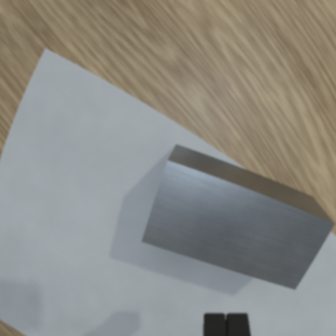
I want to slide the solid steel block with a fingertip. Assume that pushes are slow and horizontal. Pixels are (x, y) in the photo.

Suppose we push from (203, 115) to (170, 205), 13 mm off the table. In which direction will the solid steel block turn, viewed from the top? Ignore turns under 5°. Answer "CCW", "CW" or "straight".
CCW
